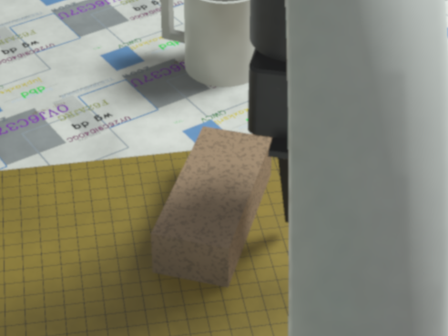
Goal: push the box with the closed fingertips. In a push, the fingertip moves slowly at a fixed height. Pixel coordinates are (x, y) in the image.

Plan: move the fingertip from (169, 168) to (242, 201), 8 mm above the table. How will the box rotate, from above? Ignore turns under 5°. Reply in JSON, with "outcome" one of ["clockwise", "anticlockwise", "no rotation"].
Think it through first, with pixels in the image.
In the image, it goes mostly right.
The center of mass is at (214, 202). Projected to the push's height, it's at (214, 213).
The push's line passes above the center of mass.
Pushing right, above the center of mass, turns it clockwise.
Answer: {"outcome": "clockwise"}
